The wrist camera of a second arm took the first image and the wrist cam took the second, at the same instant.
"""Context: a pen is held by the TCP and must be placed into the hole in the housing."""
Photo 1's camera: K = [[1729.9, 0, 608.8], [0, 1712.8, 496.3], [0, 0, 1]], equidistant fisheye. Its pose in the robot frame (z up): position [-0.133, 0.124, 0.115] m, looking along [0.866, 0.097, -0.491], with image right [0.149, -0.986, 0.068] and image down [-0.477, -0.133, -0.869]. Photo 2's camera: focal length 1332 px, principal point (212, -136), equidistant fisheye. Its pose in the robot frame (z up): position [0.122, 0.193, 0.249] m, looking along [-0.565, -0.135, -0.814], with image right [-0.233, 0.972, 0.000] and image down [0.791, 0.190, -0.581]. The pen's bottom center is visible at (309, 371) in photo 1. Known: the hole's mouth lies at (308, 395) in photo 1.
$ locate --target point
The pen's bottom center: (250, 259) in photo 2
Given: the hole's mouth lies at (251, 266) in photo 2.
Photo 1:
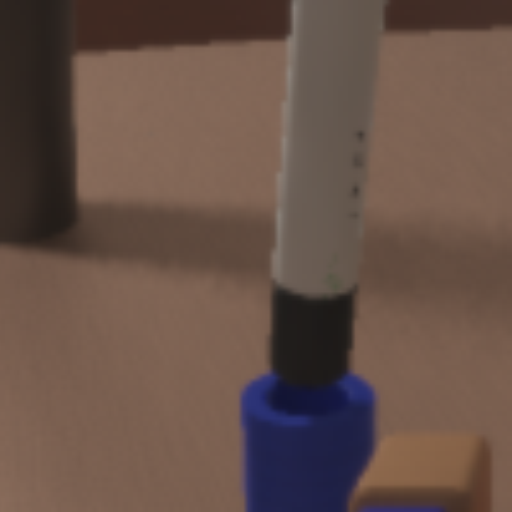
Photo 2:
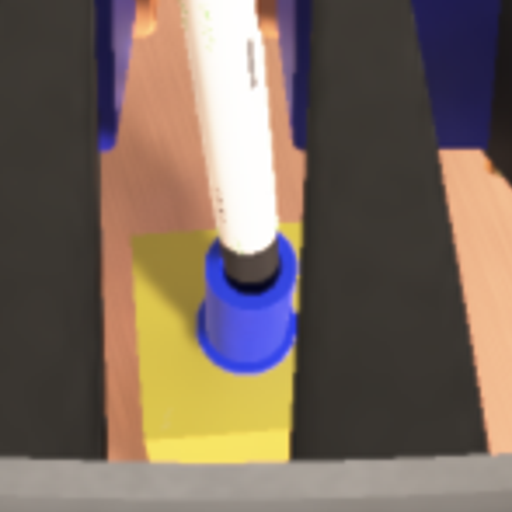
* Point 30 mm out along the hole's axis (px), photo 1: (307, 164)
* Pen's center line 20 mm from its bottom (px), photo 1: (319, 226)
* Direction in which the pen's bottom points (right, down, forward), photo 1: [-0.15, 0.80, 0.57]
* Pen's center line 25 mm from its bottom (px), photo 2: (242, 194)
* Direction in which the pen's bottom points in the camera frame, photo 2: [0.08, 0.67, 0.74]
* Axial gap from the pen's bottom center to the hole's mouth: 3 mm
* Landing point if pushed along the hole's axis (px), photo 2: (250, 265)
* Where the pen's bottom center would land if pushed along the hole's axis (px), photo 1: (309, 396)
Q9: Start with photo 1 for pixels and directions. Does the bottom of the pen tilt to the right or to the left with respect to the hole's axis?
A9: Left
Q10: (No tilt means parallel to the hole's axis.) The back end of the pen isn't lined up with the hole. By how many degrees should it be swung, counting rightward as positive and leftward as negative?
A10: -4°
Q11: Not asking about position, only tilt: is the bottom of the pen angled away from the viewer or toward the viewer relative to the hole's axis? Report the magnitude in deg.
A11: 7 degrees away
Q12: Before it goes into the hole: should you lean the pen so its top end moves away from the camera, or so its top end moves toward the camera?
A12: away
